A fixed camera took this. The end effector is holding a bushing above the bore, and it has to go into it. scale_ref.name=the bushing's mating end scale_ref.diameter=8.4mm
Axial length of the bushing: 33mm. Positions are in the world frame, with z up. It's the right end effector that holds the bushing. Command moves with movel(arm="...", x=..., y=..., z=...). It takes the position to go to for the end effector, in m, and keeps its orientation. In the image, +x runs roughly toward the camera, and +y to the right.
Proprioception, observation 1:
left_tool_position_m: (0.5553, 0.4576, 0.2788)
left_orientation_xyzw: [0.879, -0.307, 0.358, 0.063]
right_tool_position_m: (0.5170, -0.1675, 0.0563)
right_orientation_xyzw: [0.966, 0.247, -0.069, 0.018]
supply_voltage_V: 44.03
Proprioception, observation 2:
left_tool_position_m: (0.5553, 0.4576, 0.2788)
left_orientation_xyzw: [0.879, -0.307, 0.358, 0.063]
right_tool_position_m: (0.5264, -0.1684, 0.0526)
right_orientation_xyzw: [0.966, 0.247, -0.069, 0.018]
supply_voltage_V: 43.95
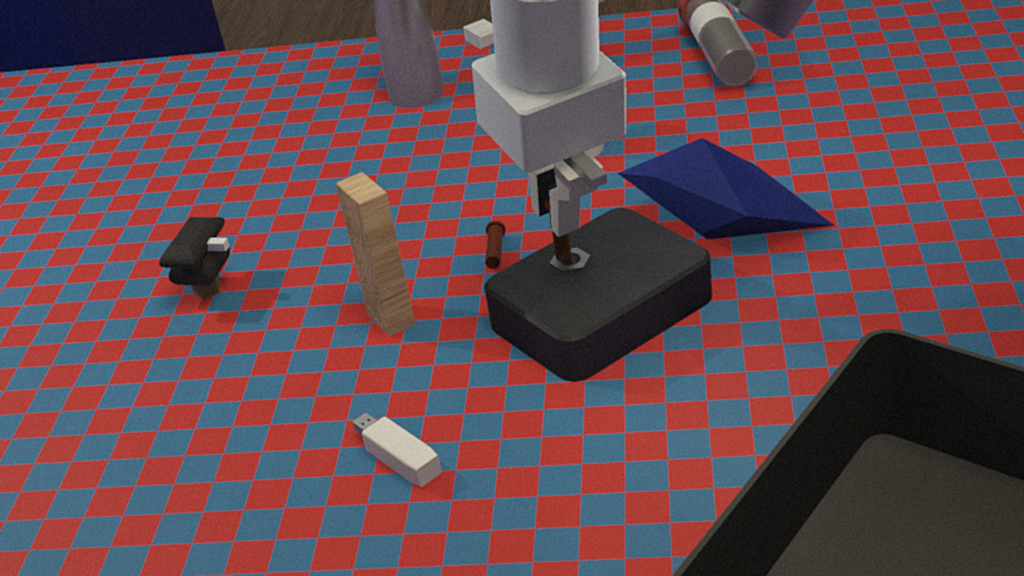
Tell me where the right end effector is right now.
(0.5264, -0.1684, 0.0526)
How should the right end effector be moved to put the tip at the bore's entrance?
movel(arm="right", x=0.5289, y=-0.1653, z=0.0524)
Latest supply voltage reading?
43.95 V
